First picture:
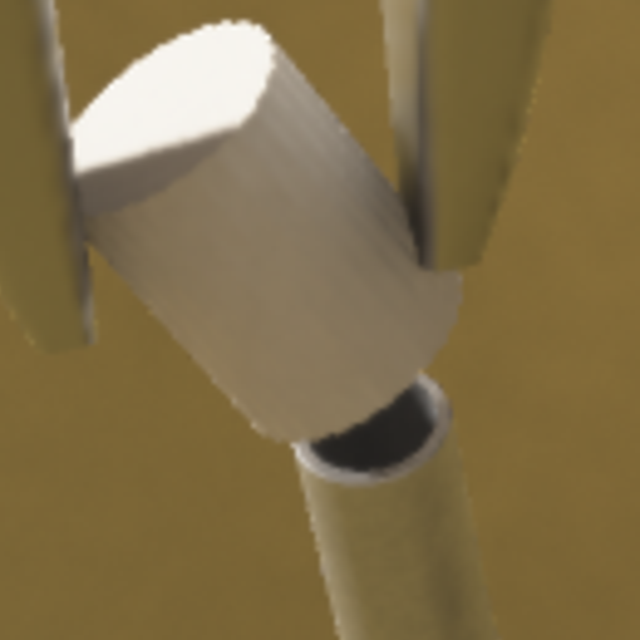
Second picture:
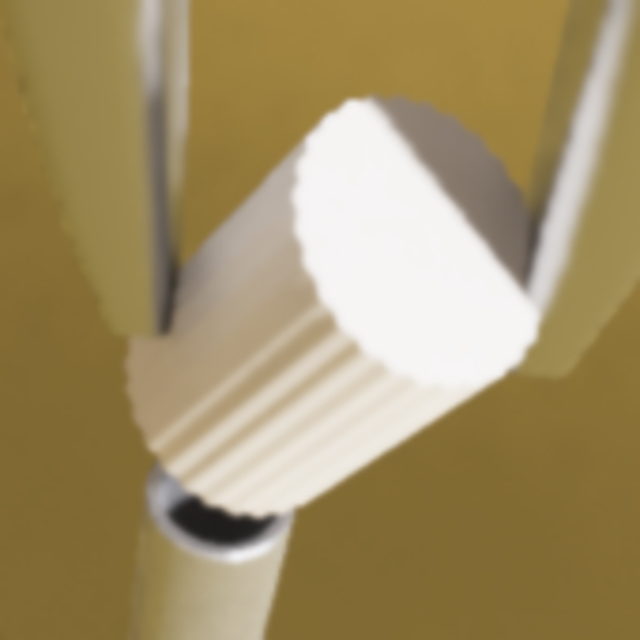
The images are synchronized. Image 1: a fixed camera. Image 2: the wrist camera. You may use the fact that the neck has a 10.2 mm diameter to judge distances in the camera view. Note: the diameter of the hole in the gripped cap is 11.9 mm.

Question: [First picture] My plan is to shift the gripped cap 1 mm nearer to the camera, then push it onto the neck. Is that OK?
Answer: No. That move goes the wrong way. Tilt the gripped cap's top 23° to the right and 11° nearer to the camera, pivoting on its bottom. Move the gripped cap 1 mm further from the camera. Then slide it straight on.
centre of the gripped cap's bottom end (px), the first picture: (355, 343)
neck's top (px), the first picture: (371, 421)
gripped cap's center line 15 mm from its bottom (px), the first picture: (216, 180)
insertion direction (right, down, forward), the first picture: [0.05, 0.77, 0.63]
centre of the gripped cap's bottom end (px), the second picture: (238, 394)
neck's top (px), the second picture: (220, 493)
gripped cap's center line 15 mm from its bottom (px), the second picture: (367, 288)
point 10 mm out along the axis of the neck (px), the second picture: (238, 395)
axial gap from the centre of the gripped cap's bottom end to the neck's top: 9 mm
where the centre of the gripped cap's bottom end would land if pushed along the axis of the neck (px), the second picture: (223, 477)
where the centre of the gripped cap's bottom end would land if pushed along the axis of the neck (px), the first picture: (375, 436)
